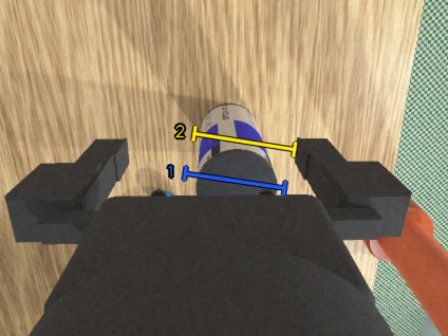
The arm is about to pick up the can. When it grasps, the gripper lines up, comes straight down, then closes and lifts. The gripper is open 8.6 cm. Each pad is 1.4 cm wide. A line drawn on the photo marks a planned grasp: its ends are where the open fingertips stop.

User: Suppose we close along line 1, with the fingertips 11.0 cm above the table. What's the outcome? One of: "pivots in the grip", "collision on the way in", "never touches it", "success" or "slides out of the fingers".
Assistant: success
